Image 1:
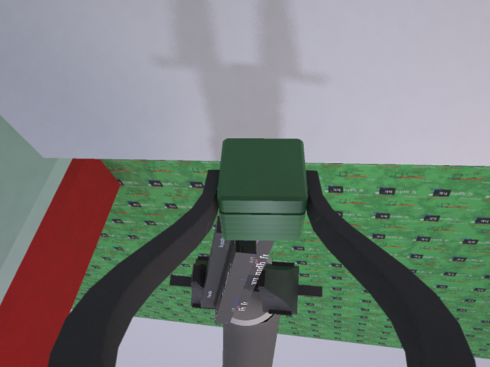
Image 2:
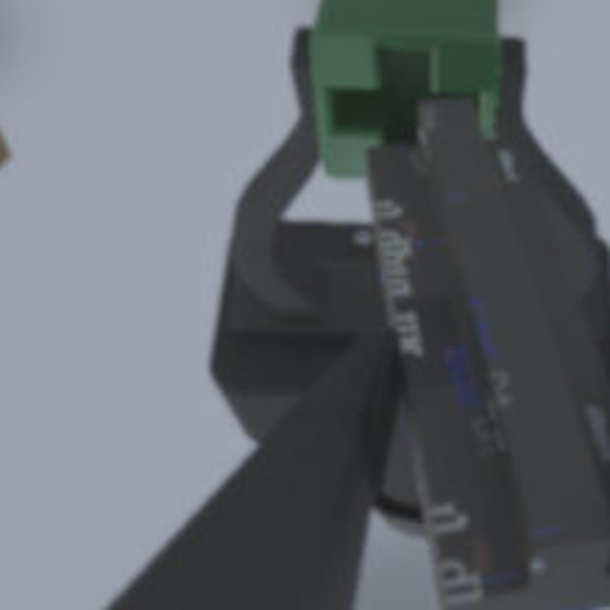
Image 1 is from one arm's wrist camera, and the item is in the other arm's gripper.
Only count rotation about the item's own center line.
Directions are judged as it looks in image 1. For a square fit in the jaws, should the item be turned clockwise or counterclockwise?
Clockwise
